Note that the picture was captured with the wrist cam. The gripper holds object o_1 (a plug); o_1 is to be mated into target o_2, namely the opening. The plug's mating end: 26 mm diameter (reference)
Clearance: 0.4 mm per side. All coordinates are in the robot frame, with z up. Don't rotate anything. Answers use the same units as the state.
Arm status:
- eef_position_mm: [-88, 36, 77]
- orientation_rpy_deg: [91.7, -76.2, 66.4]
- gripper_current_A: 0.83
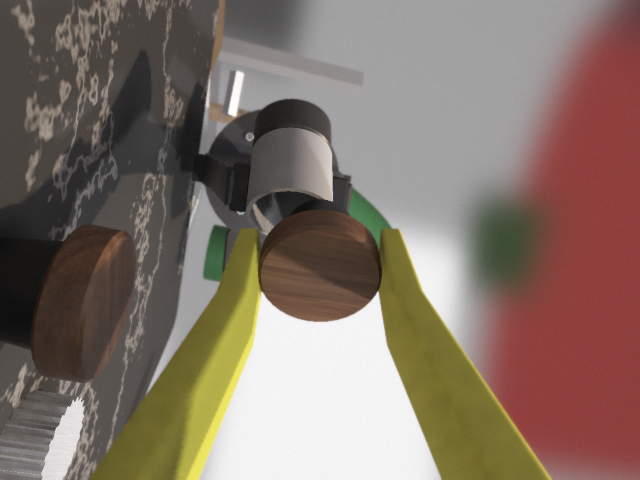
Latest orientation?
[91.7, -76.2, 66.4]
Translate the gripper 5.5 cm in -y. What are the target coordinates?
[-88, -19, 77]
